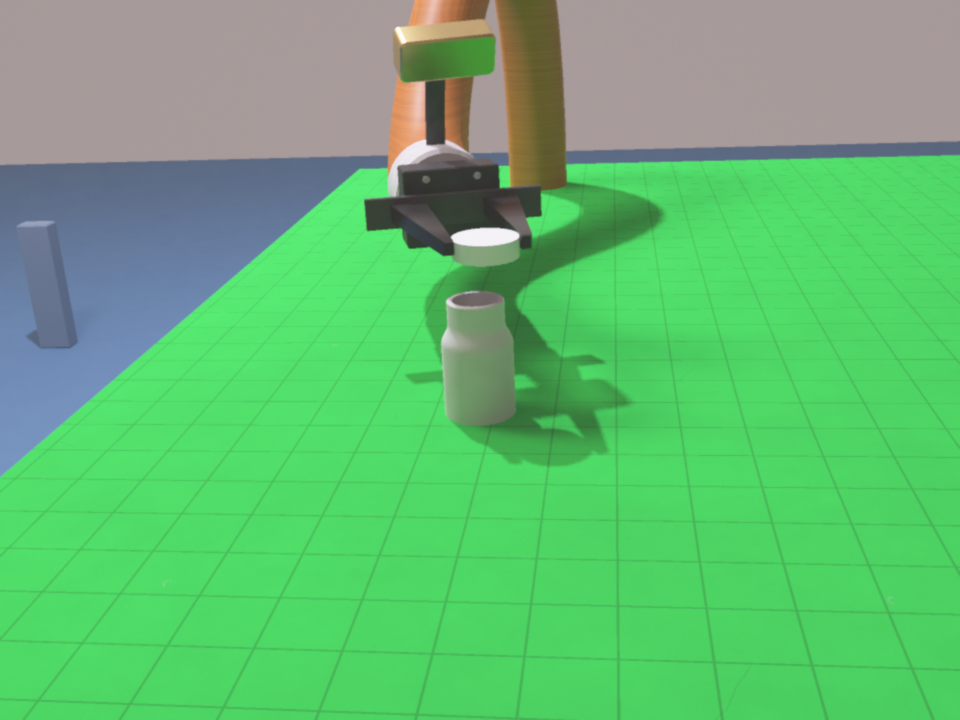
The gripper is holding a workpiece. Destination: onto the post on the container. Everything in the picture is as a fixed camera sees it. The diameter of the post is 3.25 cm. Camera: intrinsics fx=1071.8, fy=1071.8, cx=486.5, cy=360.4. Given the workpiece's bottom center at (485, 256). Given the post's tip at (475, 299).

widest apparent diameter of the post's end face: 55 px
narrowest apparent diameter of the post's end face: 17 px
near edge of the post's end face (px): (475, 307)
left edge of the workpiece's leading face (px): (451, 258)
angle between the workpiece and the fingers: 92.9°
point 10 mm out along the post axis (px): (474, 282)
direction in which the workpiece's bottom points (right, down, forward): [0.04, 0.93, 0.36]
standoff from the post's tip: 20.8 mm
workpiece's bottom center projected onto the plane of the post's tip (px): (487, 292)
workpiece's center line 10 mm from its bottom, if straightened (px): (484, 239)
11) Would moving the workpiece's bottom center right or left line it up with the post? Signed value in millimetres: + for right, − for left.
-7.1
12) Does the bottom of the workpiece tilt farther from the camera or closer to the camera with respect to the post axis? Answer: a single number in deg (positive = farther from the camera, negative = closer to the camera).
0.6
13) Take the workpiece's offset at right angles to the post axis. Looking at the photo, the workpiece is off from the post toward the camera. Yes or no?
No
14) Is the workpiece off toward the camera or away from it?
away
